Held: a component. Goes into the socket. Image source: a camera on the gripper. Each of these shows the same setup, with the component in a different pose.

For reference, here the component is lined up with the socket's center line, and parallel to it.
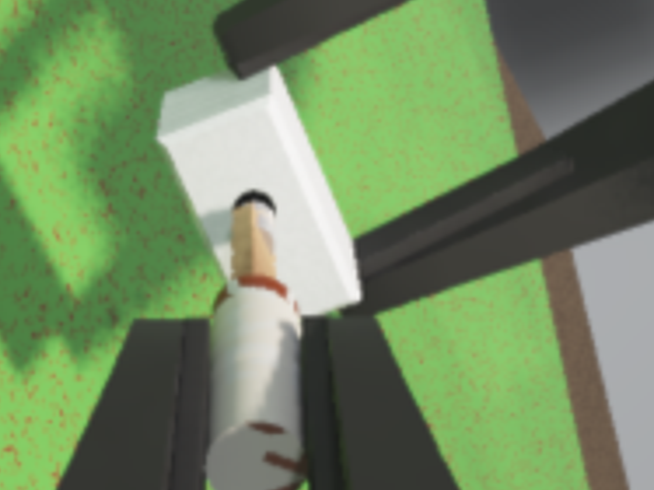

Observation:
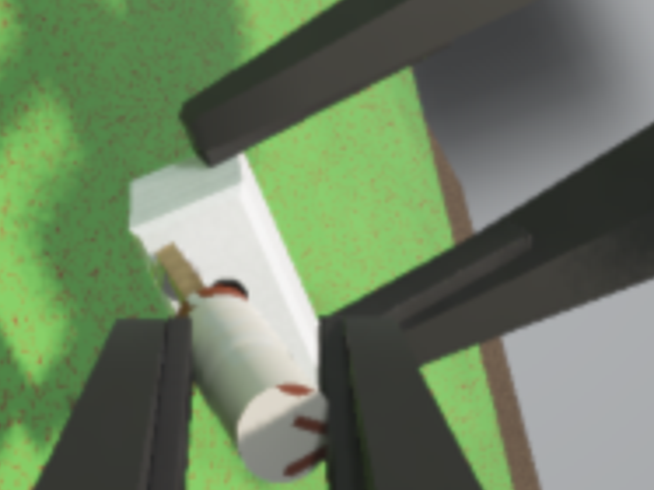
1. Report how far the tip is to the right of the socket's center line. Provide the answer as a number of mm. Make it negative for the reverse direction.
-7
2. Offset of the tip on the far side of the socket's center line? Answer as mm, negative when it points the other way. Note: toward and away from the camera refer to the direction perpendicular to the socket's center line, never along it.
-6
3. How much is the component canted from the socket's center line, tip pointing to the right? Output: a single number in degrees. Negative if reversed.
-11.5
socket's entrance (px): [227, 298]
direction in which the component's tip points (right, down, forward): [-0.26, -0.08, 0.96]
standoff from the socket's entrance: 2 mm
